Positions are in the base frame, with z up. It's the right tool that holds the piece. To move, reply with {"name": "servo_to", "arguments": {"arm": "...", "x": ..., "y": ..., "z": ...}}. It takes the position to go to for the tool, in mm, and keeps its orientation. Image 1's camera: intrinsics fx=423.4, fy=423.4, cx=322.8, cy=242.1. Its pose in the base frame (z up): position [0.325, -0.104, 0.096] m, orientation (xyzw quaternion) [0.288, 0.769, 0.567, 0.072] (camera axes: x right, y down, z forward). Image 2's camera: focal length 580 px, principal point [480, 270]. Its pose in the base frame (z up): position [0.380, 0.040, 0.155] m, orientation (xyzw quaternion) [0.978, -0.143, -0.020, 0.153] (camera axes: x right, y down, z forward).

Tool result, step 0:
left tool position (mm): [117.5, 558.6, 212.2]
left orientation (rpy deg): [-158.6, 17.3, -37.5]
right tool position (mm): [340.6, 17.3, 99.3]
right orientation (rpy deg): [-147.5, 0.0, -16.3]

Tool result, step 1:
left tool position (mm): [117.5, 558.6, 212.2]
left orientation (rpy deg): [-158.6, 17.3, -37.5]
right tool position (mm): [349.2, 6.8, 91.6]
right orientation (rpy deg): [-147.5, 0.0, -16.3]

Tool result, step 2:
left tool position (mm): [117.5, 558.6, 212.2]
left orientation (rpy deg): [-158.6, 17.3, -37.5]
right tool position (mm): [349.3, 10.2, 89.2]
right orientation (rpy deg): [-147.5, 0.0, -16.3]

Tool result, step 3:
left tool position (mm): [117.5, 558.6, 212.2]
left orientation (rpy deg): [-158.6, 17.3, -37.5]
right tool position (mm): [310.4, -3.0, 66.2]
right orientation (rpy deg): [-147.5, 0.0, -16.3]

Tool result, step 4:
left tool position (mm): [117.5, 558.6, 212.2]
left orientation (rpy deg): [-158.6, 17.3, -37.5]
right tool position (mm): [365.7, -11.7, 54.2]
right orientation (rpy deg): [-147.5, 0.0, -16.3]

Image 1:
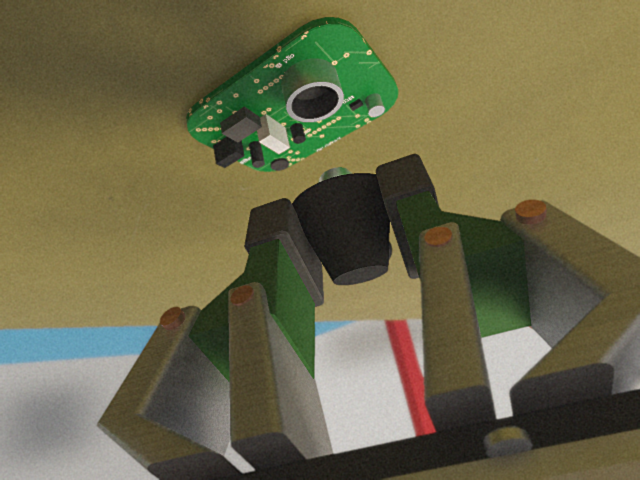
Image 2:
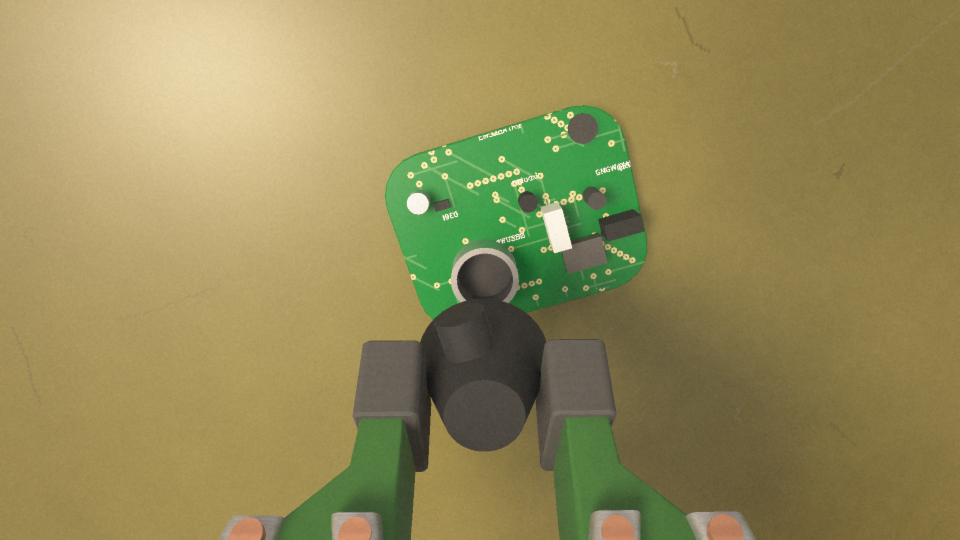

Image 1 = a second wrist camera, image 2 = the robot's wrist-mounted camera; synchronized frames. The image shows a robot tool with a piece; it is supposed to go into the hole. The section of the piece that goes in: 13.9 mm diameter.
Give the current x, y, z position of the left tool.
[117.5, 558.6, 212.2]
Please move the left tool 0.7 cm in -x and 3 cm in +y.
{"name": "servo_to", "arguments": {"arm": "left", "x": 110.5, "y": 588.6, "z": 212.2}}
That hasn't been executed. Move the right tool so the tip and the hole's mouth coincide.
{"name": "servo_to", "arguments": {"arm": "right", "x": 367.8, "y": -7.3, "z": 26.0}}
